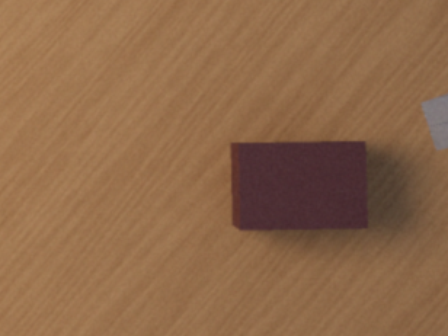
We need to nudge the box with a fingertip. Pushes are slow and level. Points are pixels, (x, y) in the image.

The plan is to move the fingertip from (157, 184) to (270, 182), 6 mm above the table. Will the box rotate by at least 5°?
No.
